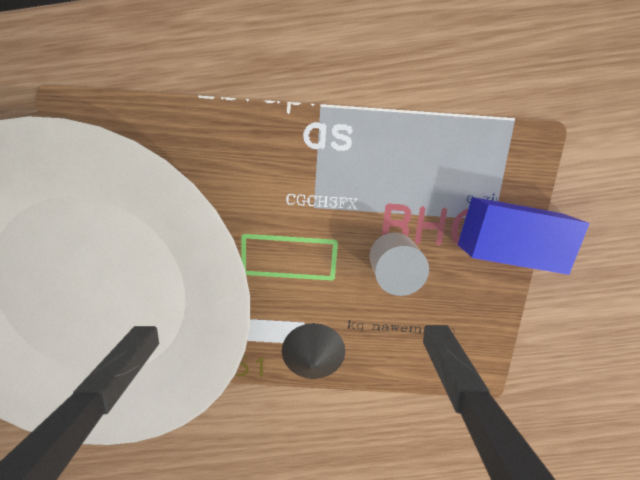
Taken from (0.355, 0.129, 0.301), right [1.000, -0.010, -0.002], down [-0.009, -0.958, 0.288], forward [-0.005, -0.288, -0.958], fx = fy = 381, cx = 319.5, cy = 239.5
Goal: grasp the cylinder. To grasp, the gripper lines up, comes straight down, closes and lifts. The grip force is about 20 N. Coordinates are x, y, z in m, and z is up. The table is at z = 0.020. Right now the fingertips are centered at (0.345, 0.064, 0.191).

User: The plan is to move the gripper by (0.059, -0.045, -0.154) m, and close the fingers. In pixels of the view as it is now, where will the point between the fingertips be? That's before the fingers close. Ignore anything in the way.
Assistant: (387, 278)

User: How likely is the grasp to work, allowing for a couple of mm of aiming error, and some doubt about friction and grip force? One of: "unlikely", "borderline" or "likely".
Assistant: borderline

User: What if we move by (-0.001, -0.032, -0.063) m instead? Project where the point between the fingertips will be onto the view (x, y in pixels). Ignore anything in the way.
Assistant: (299, 325)

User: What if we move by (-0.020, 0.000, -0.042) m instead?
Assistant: (252, 283)

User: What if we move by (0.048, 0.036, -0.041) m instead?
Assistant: (415, 199)

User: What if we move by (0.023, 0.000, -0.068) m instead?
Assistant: (348, 261)
